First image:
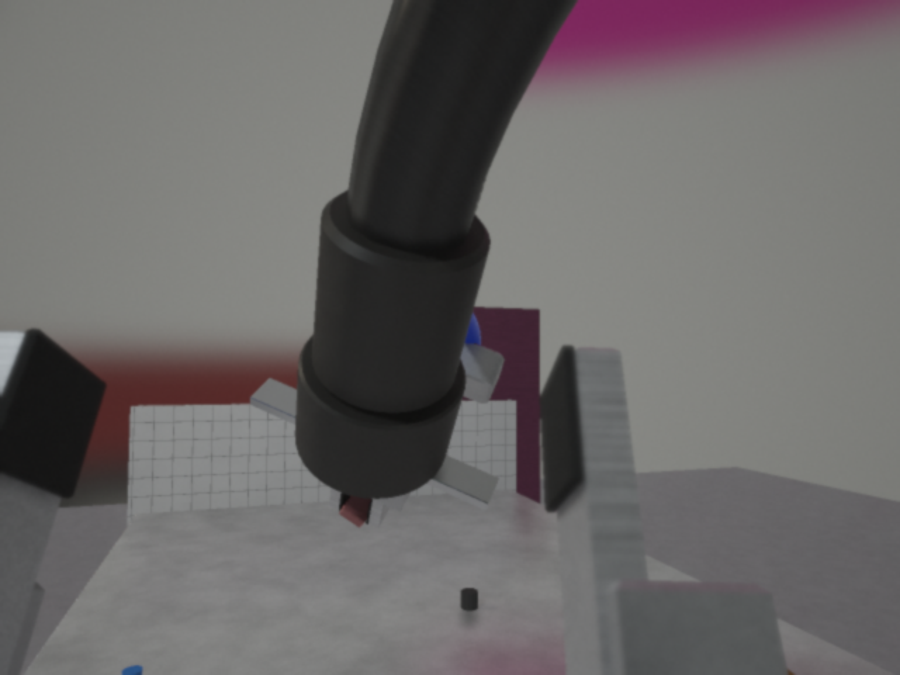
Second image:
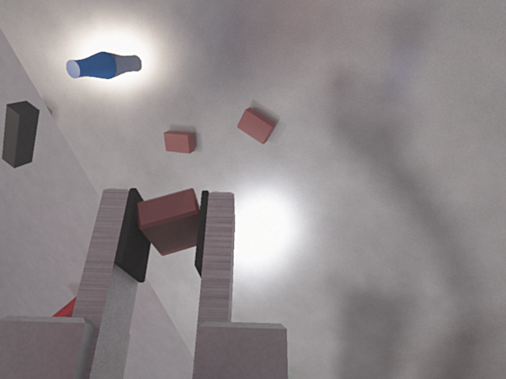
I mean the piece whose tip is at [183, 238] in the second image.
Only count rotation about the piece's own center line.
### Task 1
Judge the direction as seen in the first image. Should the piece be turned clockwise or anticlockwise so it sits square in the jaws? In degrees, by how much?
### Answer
Anticlockwise, 19°
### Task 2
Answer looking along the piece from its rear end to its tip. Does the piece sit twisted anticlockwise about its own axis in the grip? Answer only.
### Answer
Yes
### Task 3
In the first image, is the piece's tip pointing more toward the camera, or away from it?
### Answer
Toward
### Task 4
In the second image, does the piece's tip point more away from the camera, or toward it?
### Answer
Away
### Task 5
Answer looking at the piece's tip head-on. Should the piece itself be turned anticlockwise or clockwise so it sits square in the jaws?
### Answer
Anticlockwise
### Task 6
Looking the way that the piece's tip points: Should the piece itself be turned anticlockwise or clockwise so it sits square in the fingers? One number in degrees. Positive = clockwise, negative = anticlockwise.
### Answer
19
